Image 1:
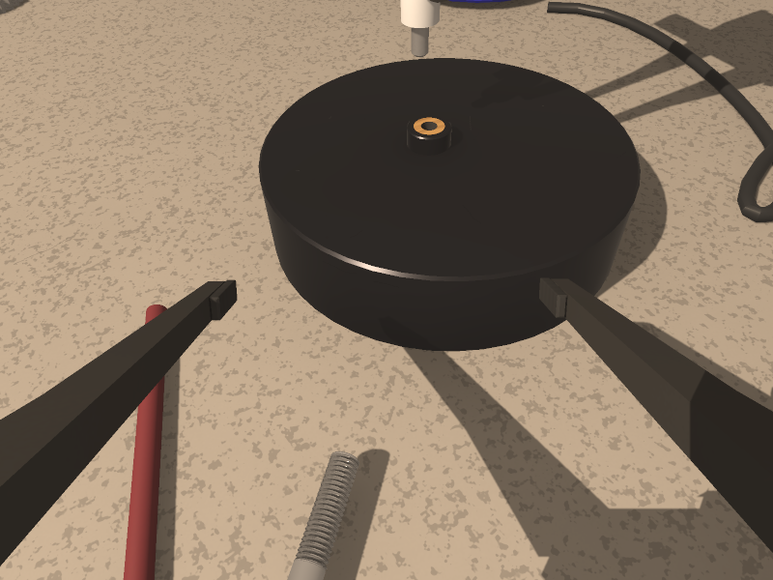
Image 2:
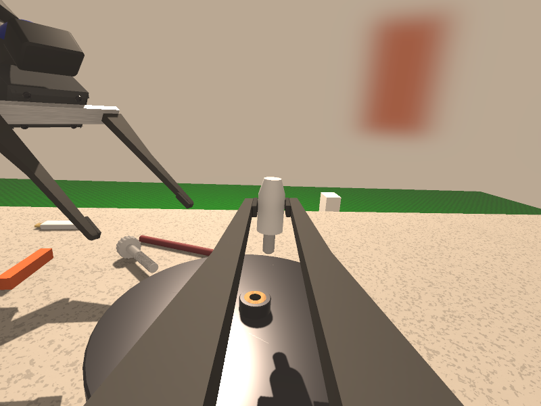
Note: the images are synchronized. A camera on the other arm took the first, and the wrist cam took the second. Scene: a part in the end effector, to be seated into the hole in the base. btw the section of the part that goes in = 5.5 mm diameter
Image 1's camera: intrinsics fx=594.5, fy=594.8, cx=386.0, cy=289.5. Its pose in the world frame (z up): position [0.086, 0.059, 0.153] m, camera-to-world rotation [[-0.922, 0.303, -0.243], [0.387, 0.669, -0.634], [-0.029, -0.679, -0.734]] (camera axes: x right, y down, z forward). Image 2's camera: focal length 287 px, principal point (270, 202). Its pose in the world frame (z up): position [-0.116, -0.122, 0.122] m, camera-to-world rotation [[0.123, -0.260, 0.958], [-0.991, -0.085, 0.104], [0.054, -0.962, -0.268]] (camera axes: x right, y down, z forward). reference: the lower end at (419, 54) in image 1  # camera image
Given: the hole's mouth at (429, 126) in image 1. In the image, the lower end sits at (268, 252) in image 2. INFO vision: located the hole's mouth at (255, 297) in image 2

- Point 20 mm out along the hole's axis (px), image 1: (430, 71)
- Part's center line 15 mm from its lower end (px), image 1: (420, 6)
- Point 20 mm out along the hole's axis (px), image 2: (256, 259)
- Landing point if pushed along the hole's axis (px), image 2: (265, 296)
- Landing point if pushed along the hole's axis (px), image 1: (419, 120)
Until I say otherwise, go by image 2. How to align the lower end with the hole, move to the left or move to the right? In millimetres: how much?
Left, 5.1 mm
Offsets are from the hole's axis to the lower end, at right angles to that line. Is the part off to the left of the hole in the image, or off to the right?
It's off to the right.
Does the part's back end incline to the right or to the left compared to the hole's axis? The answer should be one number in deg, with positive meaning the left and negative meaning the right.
0
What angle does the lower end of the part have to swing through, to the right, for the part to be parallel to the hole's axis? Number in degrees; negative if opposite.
0
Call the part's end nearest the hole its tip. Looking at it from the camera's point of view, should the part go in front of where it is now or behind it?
front
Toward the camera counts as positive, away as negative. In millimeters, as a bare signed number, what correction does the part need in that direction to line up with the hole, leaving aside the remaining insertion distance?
0.9
